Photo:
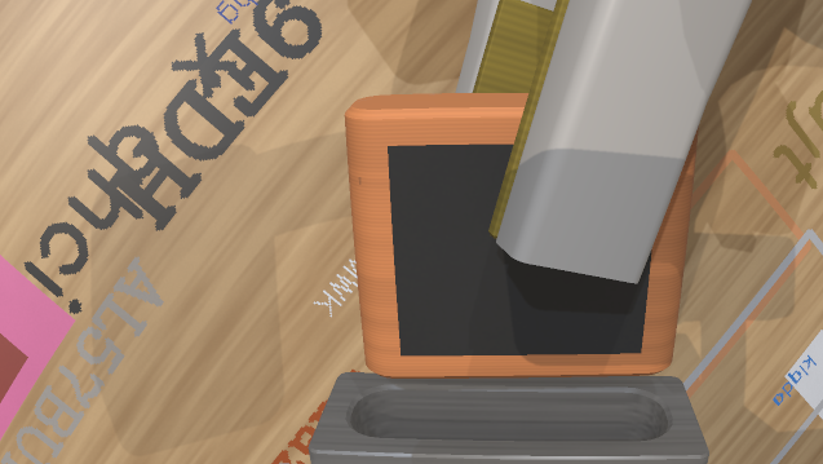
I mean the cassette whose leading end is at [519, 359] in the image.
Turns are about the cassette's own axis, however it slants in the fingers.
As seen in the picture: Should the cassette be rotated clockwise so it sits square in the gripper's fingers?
no
